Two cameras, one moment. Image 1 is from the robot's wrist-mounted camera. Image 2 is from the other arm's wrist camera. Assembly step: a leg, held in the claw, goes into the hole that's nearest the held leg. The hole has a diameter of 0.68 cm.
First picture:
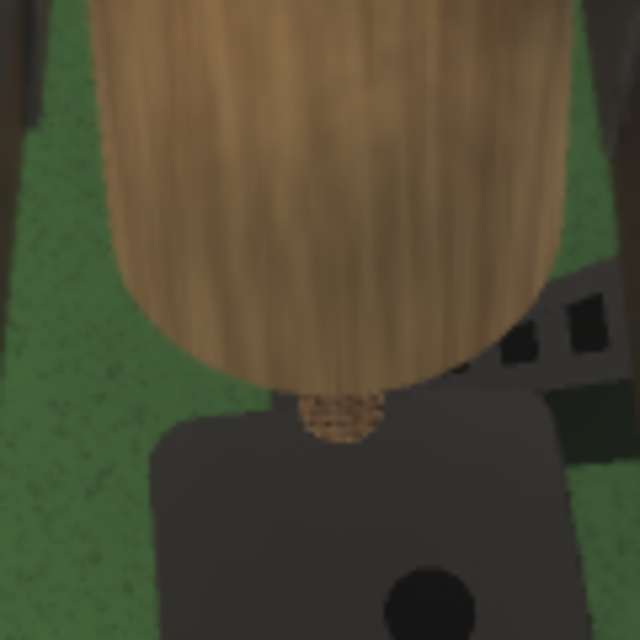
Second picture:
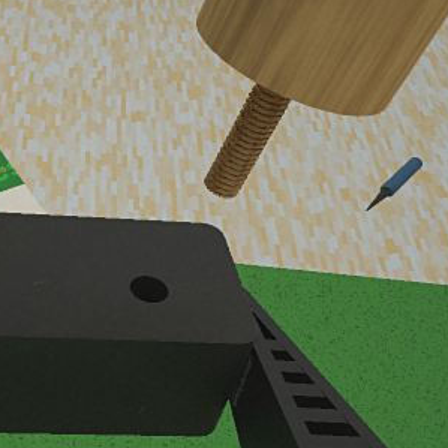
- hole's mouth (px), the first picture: [430, 612]
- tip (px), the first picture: [341, 408]
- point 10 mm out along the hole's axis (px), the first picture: [431, 563]
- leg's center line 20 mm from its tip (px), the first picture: [337, 231]
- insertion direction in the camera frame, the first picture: [0.01, 0.60, 0.80]
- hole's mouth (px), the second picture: [149, 289]
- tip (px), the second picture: [220, 187]
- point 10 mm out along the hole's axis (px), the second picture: [161, 244]
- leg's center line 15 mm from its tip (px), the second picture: [264, 106]
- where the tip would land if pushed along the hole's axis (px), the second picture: [192, 270]
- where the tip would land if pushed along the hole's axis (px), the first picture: [345, 506]

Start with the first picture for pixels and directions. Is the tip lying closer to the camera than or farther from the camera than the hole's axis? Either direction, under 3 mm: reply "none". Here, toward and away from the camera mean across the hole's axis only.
farther

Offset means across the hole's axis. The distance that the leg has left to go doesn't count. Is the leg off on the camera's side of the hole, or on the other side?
the other side

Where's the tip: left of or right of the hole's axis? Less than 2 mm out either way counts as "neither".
left

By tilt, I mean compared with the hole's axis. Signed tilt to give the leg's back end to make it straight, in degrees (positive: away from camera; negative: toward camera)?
-10°

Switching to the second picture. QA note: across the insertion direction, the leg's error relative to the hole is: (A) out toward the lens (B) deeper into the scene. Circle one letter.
B
